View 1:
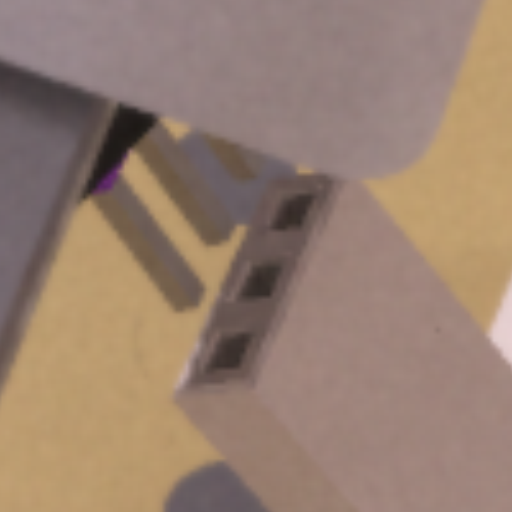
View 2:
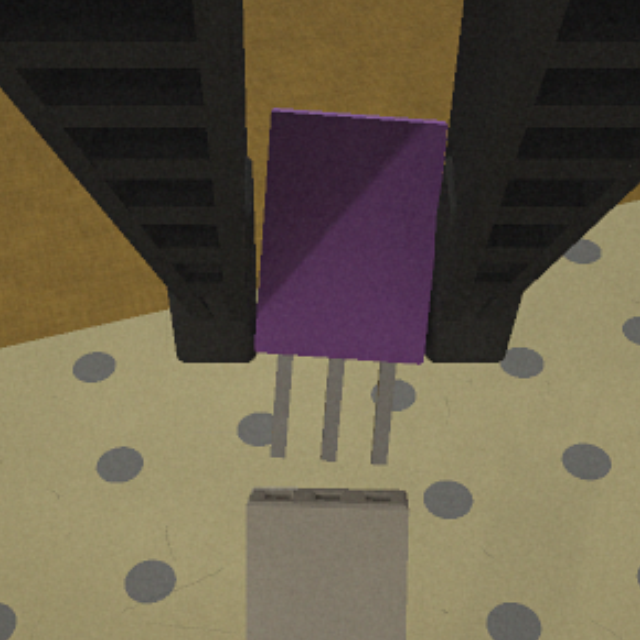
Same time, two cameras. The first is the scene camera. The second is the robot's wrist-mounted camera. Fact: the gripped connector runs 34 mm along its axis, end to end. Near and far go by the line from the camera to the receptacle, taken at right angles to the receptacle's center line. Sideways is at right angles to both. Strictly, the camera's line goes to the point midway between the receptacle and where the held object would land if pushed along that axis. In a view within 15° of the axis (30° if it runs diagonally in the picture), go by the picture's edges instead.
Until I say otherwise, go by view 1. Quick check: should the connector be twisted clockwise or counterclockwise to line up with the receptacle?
clockwise
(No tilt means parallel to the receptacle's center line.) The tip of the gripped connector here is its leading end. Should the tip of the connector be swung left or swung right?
It should be swung right.
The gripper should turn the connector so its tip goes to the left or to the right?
So the tip goes to the right.
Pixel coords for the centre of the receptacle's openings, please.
(257,277)
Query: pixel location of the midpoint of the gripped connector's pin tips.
(221,235)
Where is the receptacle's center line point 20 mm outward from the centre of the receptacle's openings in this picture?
(58,42)
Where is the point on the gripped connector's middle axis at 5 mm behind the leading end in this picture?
(175,172)
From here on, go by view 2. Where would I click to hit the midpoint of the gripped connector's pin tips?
(328,459)
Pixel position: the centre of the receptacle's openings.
(327,495)
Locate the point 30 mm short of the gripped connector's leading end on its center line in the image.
(354,155)
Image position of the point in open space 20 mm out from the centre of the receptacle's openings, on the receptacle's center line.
(329,298)
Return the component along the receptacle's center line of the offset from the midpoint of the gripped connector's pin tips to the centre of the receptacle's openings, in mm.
4 mm
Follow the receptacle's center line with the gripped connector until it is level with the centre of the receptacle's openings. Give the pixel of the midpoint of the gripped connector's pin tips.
(327,495)
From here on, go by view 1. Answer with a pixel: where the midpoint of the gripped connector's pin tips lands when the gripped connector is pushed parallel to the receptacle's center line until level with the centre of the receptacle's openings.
(257,278)
